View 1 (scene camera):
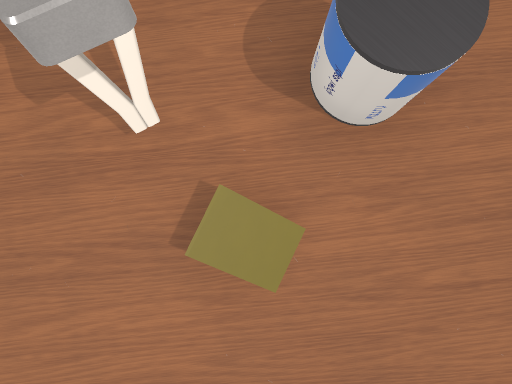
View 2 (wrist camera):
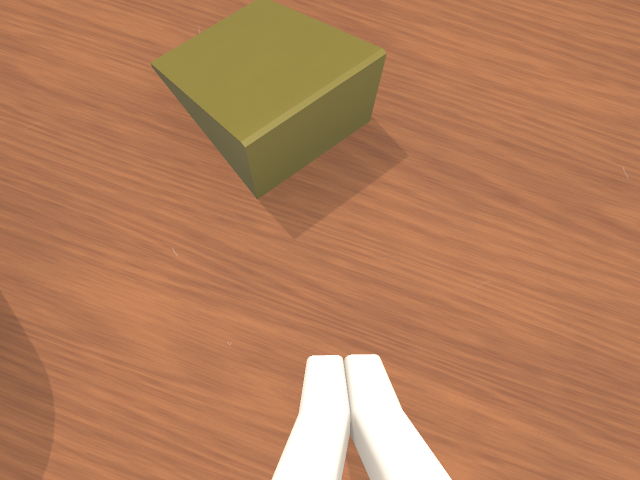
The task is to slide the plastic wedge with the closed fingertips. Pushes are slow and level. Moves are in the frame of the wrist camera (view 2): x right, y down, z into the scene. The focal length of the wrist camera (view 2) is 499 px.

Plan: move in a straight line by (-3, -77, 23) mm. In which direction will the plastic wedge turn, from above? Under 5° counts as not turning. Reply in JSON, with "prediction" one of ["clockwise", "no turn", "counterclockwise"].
{"prediction": "counterclockwise"}

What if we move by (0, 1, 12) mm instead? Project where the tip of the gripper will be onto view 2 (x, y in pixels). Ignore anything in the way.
(341, 360)

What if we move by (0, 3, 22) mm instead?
(339, 359)

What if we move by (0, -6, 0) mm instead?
(343, 347)
